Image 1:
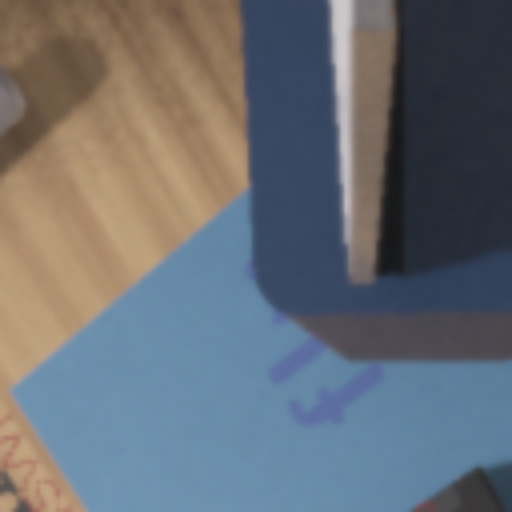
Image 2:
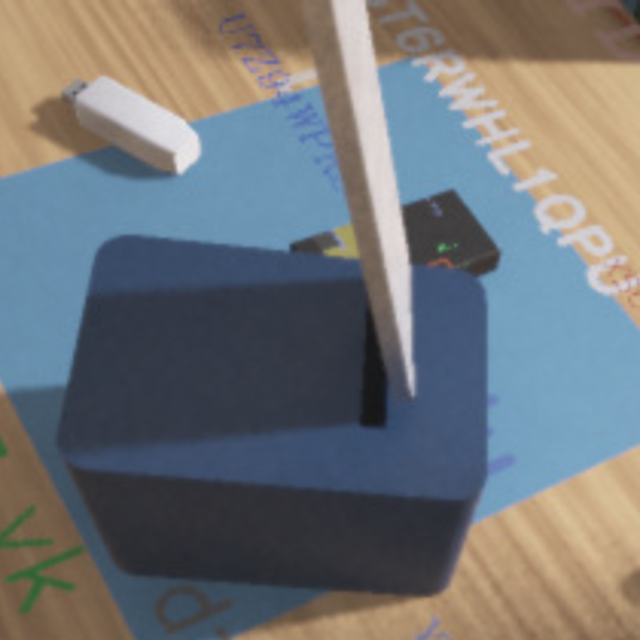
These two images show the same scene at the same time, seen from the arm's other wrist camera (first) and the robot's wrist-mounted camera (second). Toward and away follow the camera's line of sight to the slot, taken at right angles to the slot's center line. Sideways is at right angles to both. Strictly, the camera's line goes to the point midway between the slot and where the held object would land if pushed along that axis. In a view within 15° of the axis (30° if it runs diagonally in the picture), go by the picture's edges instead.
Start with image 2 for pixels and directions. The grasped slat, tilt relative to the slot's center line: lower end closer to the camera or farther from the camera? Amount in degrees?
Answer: 0°

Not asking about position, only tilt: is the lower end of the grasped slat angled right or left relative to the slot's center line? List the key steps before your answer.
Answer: Lower end at (402, 330)
50 mm back along its center line: (341, 25)
If it were straight, that would be at (443, 27)
The difference has a component of 102.1 px left
At about 7.83 px/mm, that's 102.1 / 7.83 = 13.0 mm
Its tail end leans asin(13.0 / 50) = 15° that way, so its lower end points right
Answer: right

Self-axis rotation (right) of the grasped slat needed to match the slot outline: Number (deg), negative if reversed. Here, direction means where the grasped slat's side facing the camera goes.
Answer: -3

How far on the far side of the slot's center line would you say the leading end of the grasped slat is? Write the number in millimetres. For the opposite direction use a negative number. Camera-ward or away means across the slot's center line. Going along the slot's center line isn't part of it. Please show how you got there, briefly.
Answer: Image 2: lower end at (402, 330), slot at (376, 351)
Image 1: lower end at (352, 148), slot at (387, 135)
Let g be the gap along the axis, d the offset away from image 2's camera, and s the offset to the right in image 2
s ≈ 4.3 mm
In image 2 it looks 4.1 mm out along the axis: 0.69 g + 0.72 d - 0.01 s = 4.1
In image 1 it looks 1.6 mm out along the axis: 0.38 g - 0.74 d + 0.55 s = 1.6
Solving: g = 3.2 mm, d = 2.7 mm
Answer: 2.7

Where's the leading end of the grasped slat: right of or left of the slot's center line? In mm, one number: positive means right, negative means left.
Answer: 4.3
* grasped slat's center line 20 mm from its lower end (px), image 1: (353, 89)
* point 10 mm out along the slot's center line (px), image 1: (370, 105)
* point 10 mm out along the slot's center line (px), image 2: (381, 309)
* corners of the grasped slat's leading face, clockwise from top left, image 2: (391, 265), (409, 262), (413, 401), (394, 404)
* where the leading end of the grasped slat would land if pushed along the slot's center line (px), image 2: (400, 343)
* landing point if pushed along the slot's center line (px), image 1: (358, 156)
